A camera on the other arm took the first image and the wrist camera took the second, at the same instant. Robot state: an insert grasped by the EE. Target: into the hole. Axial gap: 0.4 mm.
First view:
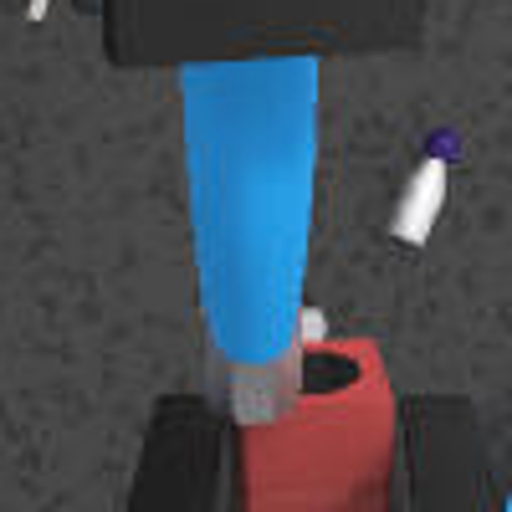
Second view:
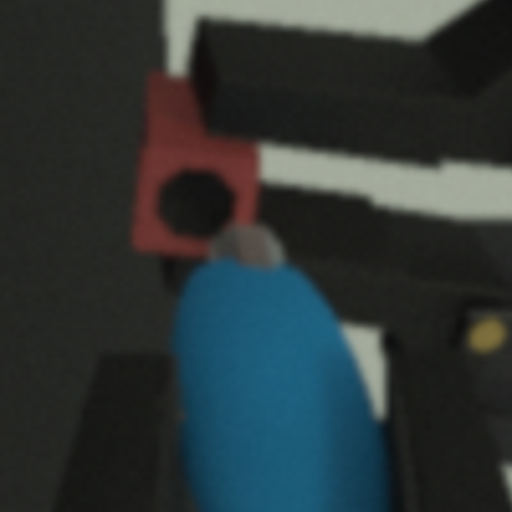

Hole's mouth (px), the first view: (309, 371)
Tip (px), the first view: (253, 401)
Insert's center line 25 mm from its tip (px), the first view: (249, 129)
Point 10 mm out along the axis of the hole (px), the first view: (308, 270)
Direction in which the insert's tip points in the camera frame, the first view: [0.00, 0.95, 0.31]
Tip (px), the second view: (243, 253)
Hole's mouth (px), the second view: (196, 204)
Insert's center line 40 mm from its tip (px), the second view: (285, 462)
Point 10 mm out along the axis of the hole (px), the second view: (196, 246)
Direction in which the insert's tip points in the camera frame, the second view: [-0.14, -0.36, 0.92]
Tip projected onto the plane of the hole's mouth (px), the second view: (243, 251)
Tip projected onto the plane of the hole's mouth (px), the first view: (253, 405)
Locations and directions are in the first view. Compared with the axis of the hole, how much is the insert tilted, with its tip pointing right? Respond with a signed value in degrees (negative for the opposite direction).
-1
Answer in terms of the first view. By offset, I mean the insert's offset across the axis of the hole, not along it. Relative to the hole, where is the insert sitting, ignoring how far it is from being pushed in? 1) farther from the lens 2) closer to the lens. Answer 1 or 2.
2
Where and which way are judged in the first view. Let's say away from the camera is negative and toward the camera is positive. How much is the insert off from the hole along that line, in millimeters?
+6.6 mm
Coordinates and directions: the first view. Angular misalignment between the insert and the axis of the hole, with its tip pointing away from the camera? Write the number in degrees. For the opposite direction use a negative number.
3
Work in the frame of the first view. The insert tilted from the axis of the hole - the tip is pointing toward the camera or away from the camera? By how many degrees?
Away, 3°
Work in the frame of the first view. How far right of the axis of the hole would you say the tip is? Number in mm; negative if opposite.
-5.1
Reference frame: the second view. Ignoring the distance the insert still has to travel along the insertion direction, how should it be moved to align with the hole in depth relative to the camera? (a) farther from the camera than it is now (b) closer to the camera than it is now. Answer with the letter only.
b
